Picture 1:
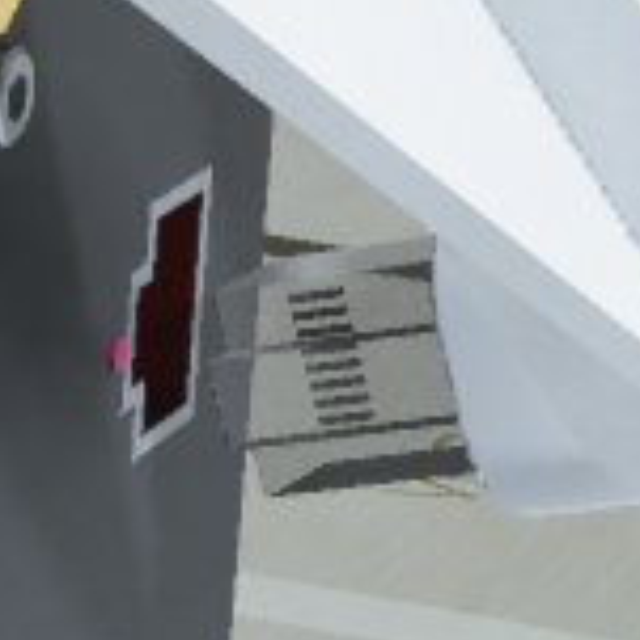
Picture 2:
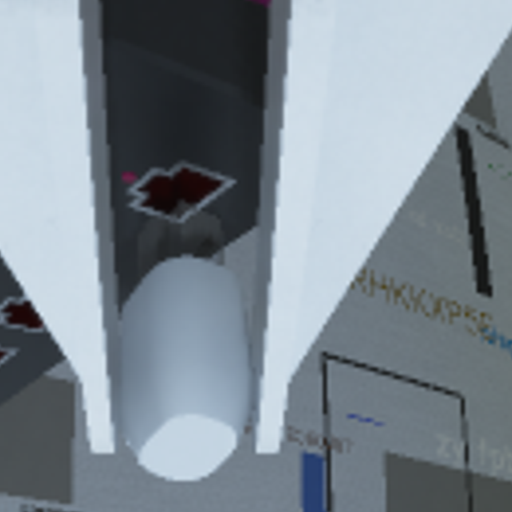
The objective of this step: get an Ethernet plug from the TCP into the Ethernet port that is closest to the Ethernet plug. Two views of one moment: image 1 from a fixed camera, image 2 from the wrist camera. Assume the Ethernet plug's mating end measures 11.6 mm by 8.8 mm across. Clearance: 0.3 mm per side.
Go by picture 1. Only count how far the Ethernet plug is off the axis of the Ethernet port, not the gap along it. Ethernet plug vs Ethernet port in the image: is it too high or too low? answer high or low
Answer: low
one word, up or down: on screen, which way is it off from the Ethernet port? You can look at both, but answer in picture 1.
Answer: down
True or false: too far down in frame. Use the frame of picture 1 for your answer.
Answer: True
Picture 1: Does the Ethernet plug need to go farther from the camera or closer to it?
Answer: Closer to the camera, by 2.9 mm.
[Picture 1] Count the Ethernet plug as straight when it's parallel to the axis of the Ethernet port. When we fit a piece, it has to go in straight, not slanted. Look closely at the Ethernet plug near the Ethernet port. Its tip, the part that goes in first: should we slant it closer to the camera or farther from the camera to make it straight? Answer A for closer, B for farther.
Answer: A
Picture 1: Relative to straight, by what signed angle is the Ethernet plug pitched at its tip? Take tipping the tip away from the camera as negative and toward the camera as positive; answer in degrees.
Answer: -16.2°
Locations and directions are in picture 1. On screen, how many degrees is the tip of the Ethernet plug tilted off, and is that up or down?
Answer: 14.9°, down
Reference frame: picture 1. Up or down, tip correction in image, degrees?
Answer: Up 14.9°
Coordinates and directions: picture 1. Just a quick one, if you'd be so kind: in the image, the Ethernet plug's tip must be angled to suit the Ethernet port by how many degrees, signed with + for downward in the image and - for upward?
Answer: -14.9°
